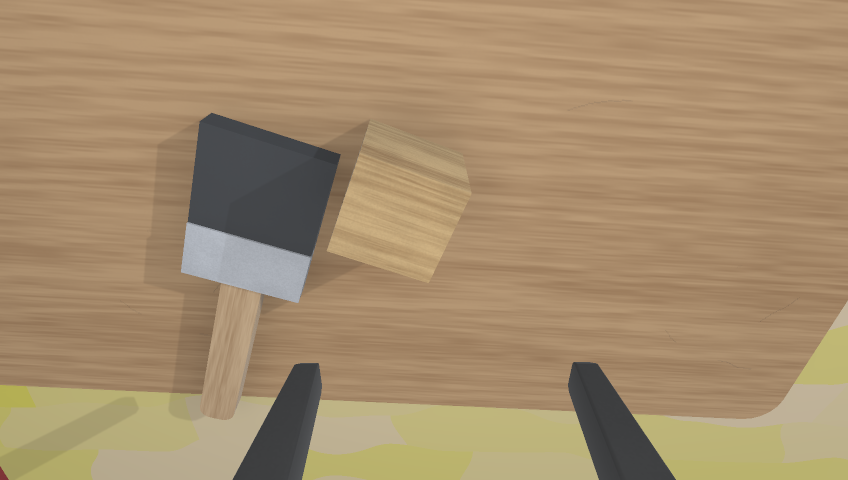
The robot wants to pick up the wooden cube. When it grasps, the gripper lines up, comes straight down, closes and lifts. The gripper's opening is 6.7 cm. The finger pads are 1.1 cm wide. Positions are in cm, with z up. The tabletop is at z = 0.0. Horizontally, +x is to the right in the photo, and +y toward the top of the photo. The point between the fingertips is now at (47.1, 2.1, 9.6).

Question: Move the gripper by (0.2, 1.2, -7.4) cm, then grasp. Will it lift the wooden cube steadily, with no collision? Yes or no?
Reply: No

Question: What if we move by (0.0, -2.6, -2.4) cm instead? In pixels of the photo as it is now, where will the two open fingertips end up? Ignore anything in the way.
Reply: (341, 378) and (538, 377)

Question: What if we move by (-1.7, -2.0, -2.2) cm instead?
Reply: (288, 369) and (491, 368)
